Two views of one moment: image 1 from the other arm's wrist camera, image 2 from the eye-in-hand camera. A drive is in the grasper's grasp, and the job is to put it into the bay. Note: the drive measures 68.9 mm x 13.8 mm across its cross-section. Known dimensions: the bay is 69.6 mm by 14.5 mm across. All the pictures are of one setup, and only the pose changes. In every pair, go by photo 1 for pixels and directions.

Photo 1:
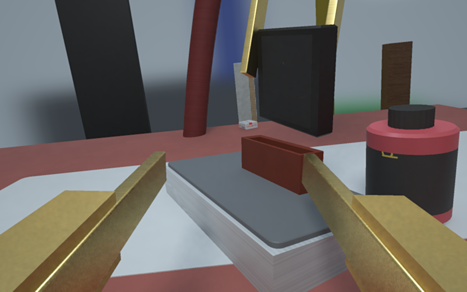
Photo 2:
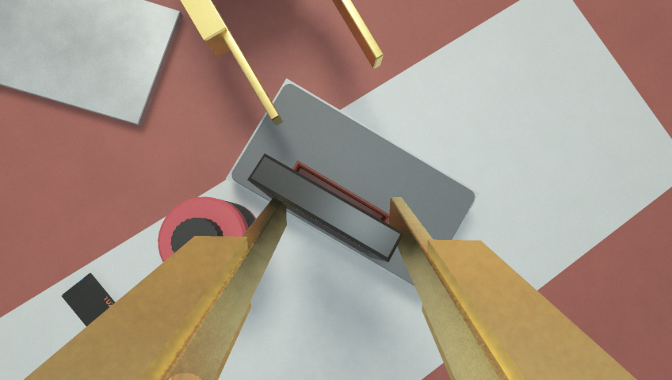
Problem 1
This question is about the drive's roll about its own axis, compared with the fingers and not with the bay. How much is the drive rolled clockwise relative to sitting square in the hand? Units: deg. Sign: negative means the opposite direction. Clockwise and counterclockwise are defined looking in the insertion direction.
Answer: 29
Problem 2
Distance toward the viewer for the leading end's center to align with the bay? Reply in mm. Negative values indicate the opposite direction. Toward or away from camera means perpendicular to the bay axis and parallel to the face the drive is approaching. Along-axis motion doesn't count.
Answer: 9

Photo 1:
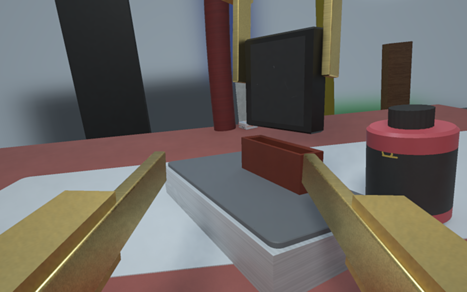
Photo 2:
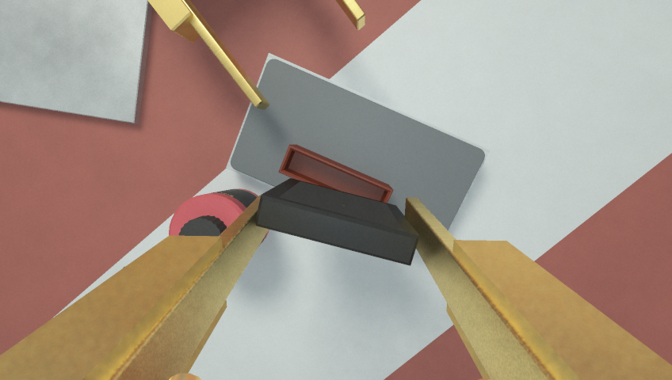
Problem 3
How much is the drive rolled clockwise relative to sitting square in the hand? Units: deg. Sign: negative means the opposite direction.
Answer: 14
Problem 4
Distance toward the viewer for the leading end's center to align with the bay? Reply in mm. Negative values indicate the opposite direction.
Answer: 12

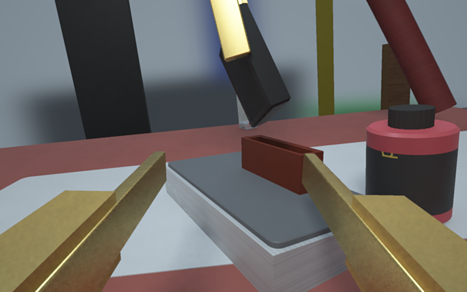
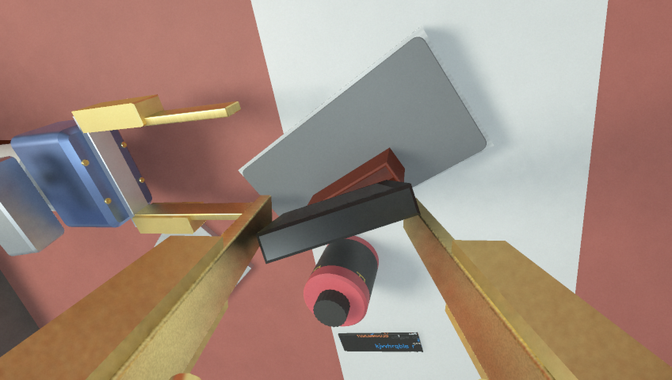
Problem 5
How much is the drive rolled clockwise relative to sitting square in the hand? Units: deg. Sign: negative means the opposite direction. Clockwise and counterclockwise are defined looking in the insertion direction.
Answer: -19
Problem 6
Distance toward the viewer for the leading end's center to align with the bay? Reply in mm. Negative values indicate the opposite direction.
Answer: -4
